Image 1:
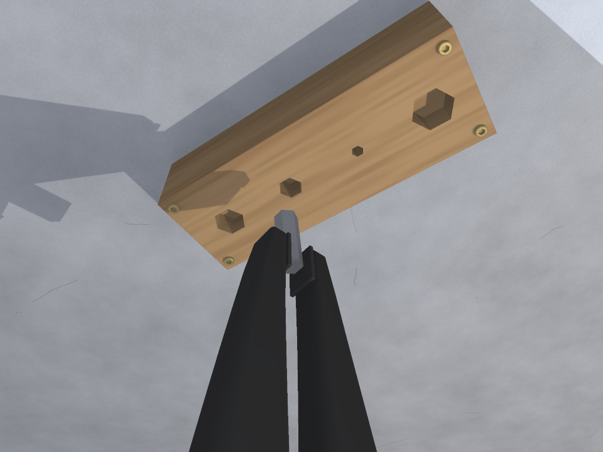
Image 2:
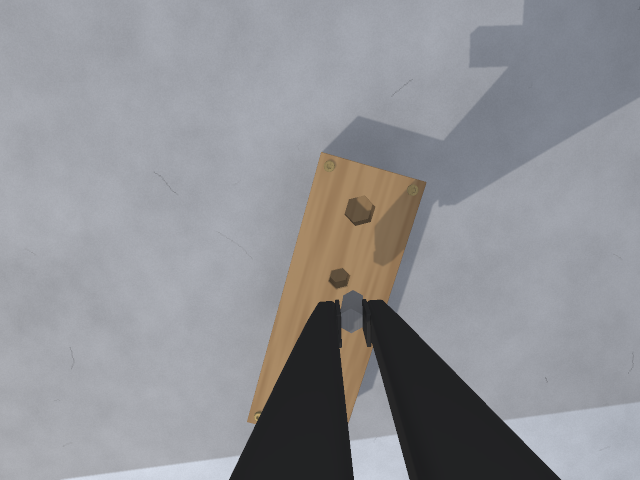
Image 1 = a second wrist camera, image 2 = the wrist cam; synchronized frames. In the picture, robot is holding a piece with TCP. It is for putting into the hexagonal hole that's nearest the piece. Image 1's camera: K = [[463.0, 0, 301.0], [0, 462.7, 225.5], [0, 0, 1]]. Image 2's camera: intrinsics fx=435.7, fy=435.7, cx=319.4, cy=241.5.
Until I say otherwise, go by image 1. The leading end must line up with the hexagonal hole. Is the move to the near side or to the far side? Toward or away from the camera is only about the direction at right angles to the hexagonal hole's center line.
far side
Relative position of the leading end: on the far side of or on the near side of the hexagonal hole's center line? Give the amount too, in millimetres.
5 mm to the near side
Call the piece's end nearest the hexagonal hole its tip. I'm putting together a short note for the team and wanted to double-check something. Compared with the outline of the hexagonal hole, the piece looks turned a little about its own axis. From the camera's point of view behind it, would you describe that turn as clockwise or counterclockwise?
Counterclockwise
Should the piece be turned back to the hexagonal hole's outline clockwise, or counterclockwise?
clockwise
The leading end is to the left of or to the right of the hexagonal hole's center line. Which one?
left
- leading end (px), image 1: (285, 217)
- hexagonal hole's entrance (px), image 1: (290, 188)
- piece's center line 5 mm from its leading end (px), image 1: (286, 226)
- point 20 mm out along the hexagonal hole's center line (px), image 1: (290, 215)
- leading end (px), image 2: (353, 300)
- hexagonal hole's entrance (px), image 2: (339, 278)
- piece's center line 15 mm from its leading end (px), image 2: (352, 311)
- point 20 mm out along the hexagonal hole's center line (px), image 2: (341, 290)
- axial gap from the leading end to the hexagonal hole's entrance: 28 mm
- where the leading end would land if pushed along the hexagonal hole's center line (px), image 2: (348, 282)
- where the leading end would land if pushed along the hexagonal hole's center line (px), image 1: (285, 179)
